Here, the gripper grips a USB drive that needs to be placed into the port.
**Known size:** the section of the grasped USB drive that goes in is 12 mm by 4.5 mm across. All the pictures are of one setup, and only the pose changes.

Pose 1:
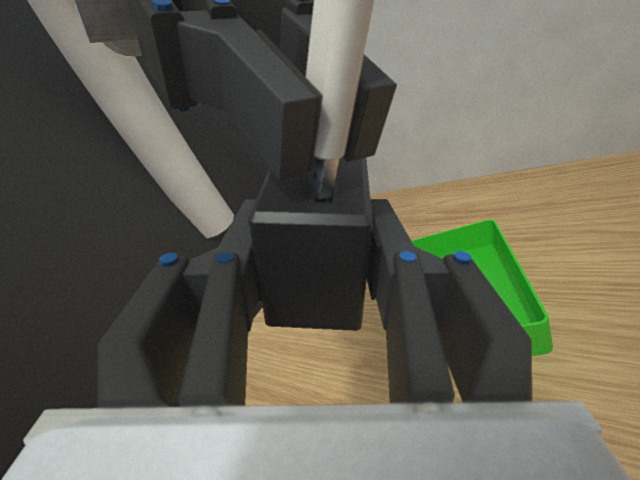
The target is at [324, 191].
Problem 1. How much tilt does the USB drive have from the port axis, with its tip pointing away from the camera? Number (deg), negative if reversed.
1
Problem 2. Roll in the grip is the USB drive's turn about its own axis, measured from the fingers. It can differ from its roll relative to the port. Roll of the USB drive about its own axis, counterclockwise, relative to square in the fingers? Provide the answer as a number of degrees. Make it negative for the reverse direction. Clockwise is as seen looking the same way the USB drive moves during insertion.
0
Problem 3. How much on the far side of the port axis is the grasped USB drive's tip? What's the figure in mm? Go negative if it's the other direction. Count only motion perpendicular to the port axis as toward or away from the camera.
0.2
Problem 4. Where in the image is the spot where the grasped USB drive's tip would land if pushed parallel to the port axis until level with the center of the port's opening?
[315, 191]

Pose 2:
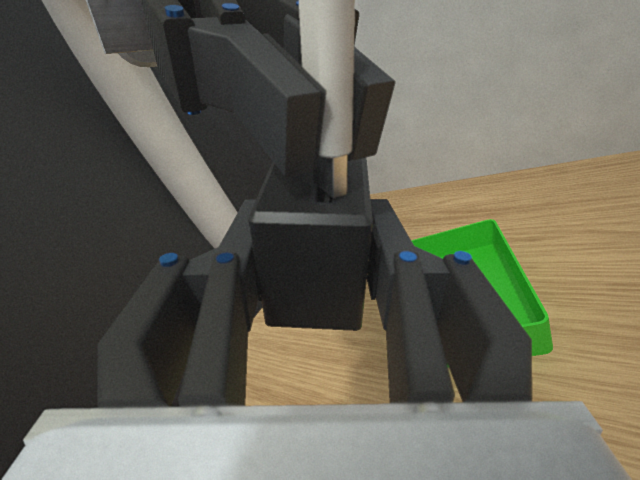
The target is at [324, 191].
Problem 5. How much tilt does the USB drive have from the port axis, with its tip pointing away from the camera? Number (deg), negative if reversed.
-2
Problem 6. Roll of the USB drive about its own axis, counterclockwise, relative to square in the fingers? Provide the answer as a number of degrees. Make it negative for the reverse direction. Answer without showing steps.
0
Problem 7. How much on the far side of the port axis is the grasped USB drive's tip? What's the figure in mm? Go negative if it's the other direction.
0.6
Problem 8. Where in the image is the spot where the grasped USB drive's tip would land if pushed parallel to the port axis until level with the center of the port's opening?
[329, 190]

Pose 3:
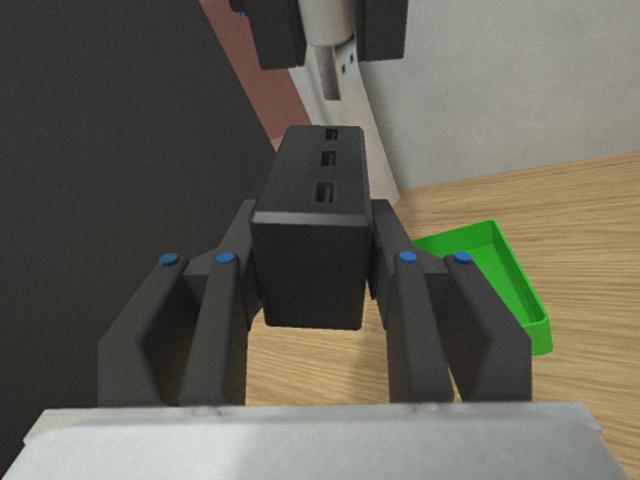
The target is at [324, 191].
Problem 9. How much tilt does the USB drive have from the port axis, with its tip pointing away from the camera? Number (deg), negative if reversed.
12
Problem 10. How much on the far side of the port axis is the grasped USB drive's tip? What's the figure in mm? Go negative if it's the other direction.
0.0
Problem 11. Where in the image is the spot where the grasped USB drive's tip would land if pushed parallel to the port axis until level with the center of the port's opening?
[339, 192]

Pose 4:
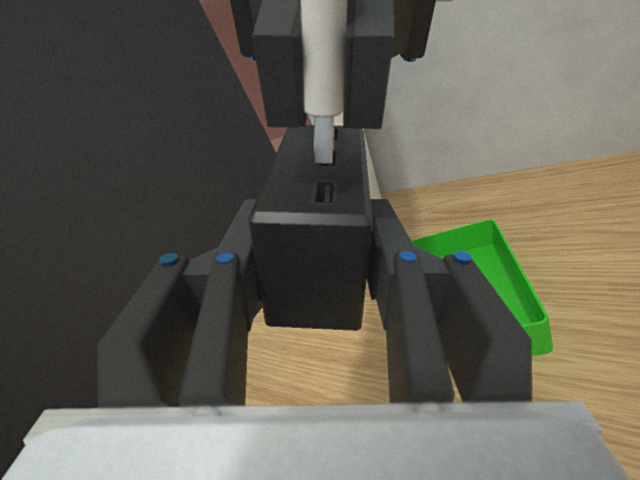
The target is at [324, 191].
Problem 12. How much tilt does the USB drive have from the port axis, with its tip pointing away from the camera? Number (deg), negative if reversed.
0
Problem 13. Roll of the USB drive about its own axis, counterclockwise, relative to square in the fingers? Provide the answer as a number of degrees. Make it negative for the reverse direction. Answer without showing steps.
0
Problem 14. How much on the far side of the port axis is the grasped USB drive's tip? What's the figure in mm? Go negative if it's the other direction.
0.0
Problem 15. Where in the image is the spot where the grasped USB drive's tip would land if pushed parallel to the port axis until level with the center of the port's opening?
[324, 191]

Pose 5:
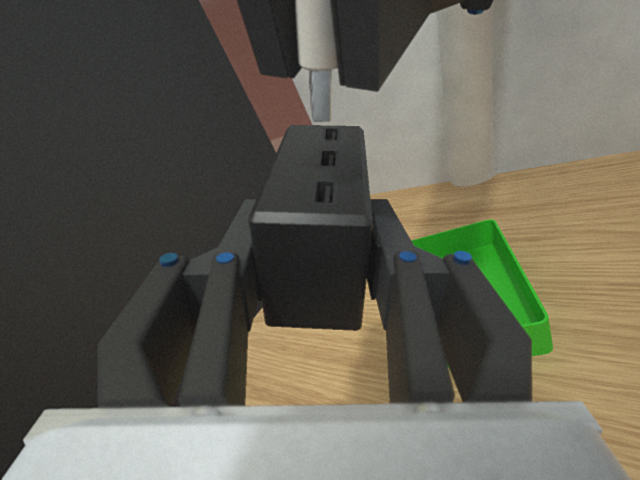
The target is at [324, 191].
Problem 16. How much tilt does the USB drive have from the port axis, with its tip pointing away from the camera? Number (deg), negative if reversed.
6
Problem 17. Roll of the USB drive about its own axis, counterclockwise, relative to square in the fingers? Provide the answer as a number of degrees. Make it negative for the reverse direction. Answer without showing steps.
32
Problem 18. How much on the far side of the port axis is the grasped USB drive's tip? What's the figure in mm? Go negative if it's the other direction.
2.2
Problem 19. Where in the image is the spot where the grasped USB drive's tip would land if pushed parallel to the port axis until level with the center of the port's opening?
[320, 188]

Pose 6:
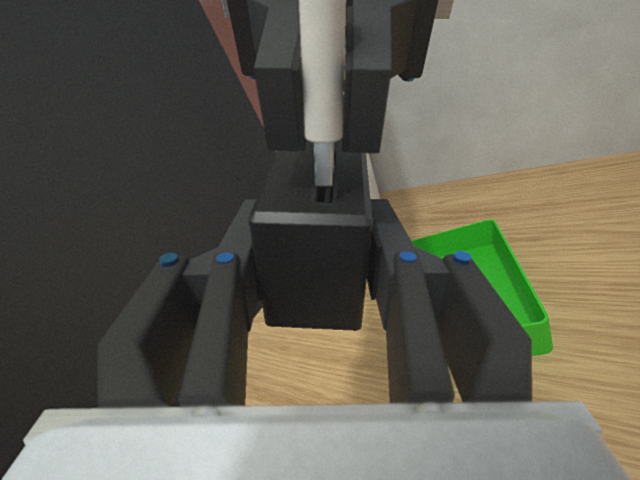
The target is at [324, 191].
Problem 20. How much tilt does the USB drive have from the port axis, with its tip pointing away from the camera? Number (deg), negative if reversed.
-1
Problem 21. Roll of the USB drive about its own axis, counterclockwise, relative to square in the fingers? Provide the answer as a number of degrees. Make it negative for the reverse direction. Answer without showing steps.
0
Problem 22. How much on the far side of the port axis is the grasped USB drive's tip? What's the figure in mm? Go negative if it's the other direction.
-1.5
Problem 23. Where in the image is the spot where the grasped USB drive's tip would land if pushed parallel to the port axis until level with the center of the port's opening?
[324, 194]

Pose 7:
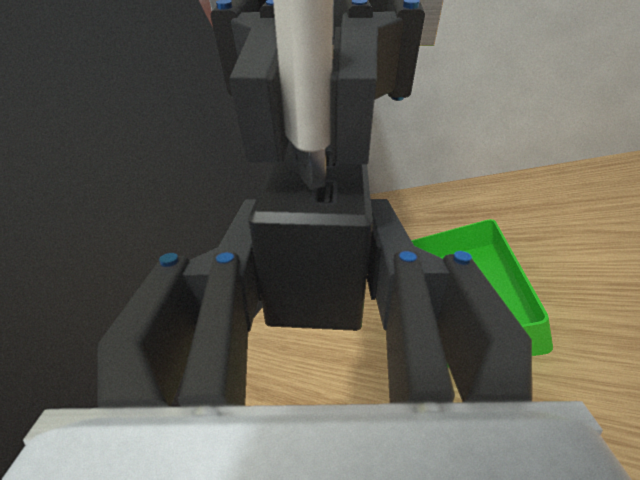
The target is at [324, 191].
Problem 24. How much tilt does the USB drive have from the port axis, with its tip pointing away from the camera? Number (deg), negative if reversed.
8
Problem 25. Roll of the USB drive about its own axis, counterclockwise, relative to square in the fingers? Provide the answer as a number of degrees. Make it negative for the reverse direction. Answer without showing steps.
31
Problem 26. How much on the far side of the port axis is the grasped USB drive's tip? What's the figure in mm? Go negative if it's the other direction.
0.3
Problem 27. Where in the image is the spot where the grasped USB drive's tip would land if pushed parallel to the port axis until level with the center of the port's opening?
[309, 191]

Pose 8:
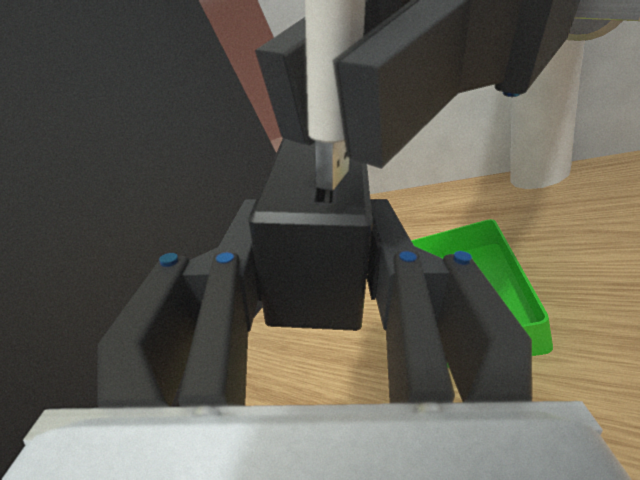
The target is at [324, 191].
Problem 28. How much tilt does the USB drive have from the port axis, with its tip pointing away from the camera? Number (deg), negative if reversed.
0
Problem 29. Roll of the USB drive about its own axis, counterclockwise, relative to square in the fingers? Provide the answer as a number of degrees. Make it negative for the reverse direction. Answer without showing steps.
17
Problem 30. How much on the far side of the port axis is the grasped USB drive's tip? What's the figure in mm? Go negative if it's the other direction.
-9.1
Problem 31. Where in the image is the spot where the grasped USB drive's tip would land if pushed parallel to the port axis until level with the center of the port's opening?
[332, 208]
